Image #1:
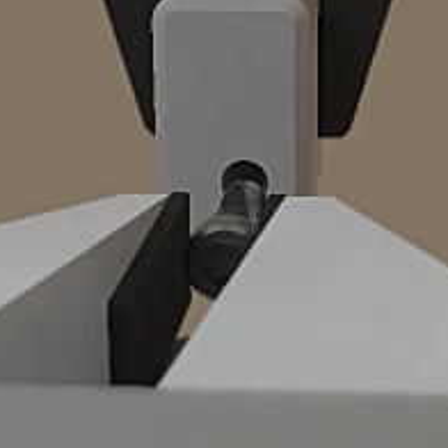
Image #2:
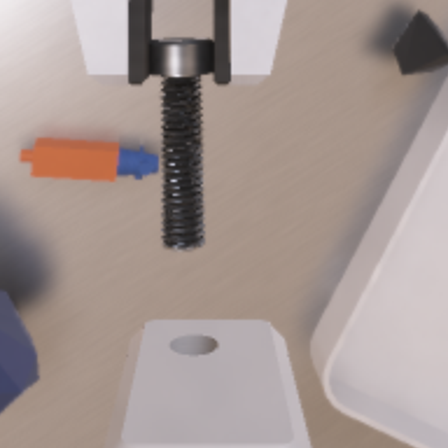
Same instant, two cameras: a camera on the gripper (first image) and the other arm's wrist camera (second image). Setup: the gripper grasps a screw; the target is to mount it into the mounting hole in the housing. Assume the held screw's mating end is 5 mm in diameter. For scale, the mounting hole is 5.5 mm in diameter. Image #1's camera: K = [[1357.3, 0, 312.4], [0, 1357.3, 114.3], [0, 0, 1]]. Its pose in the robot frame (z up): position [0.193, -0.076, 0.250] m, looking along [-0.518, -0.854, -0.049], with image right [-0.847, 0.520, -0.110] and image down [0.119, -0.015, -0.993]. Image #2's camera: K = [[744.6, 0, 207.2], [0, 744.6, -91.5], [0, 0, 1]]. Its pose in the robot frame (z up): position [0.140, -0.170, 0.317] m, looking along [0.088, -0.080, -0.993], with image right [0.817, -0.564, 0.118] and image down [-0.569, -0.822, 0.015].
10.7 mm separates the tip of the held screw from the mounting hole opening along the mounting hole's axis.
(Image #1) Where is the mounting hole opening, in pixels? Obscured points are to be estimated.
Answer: (244, 183)
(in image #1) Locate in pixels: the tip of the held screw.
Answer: (245, 201)
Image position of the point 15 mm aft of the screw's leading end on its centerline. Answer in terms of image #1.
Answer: (232, 241)
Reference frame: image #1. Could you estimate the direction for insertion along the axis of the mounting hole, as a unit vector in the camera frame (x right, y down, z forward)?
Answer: [0.05, -0.23, 0.97]
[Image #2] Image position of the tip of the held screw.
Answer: (183, 244)
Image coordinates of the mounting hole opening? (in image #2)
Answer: (194, 344)
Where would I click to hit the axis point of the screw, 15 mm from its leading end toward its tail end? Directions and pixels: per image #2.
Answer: (181, 106)
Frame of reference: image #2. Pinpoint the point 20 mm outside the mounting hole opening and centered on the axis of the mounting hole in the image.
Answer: (194, 156)
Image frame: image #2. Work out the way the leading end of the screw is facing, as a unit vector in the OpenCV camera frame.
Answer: [0.02, 0.99, -0.13]
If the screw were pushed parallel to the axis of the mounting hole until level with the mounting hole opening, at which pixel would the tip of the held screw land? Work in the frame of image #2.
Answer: (182, 348)
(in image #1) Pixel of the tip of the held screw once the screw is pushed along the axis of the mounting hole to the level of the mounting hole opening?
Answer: (254, 174)
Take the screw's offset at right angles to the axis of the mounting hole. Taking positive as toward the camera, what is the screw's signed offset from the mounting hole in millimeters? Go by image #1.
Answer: +1 mm
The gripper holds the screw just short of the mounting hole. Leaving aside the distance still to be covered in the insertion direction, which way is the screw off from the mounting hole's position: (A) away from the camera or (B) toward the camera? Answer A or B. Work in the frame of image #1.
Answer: B
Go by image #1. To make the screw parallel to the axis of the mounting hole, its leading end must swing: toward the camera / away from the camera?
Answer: toward
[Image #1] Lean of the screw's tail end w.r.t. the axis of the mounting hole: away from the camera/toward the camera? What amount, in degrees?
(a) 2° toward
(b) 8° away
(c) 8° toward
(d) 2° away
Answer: a
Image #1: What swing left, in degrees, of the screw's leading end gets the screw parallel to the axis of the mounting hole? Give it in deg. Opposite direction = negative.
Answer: 0
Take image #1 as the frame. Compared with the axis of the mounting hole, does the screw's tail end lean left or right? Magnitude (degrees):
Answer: 0°
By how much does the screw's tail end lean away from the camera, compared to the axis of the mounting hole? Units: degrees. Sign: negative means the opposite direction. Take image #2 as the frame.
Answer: -2
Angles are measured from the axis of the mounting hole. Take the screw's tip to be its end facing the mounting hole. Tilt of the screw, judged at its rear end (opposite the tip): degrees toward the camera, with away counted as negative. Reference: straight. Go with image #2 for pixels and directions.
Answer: 2°
